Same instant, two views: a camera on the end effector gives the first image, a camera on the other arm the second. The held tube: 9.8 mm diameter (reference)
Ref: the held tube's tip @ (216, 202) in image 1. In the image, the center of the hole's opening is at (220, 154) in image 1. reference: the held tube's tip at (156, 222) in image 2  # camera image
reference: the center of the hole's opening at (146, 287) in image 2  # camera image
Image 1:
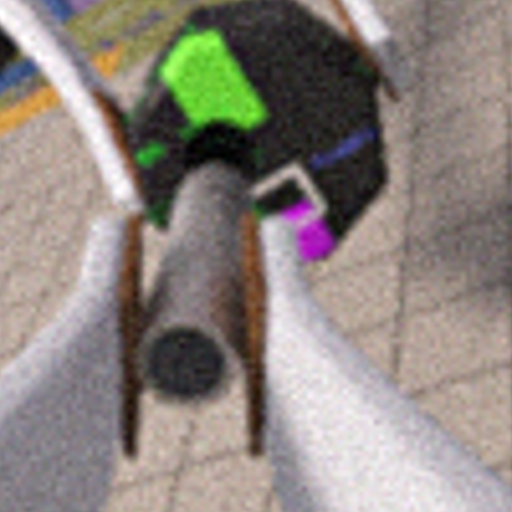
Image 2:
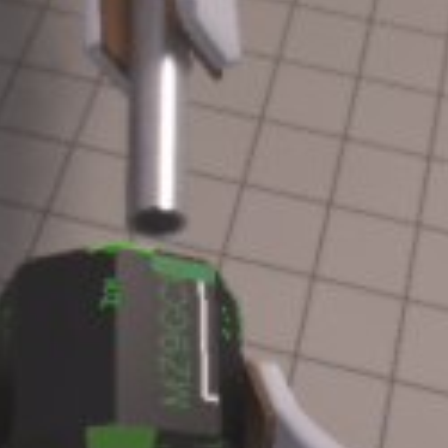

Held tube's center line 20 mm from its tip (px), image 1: (205, 259)
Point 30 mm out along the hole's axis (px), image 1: (215, 230)
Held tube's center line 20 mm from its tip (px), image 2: (158, 109)
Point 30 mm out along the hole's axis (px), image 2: (143, 113)
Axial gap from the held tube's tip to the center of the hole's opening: 12.0 mm
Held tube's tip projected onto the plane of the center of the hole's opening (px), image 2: (157, 294)
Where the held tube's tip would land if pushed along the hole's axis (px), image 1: (218, 174)

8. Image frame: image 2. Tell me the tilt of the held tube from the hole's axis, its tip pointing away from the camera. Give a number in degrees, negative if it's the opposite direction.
+1

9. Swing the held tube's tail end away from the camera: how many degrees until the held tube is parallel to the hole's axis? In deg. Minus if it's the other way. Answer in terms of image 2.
+1

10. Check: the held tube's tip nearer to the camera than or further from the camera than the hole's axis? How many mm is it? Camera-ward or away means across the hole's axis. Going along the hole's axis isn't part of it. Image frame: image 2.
2.3 mm further

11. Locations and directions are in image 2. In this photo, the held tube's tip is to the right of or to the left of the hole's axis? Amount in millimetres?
1.7 mm right

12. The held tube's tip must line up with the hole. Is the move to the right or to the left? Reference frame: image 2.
Left
